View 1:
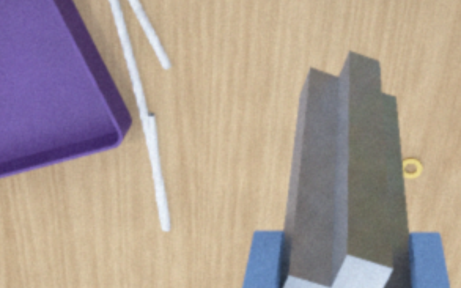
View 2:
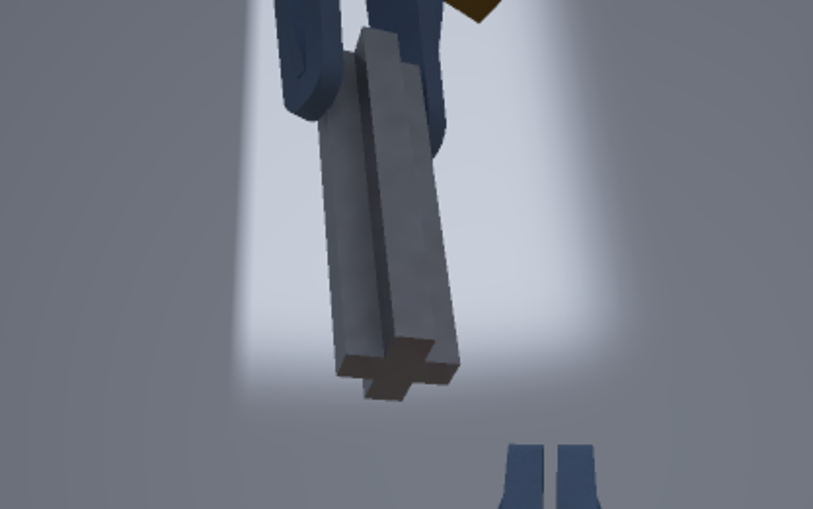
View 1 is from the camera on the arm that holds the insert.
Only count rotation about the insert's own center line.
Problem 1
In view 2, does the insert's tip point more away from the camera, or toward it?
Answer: Toward

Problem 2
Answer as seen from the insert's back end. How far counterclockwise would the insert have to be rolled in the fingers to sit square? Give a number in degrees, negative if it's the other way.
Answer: 20

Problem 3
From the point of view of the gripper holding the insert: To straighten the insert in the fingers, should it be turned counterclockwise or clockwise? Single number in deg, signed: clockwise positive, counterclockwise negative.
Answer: -20
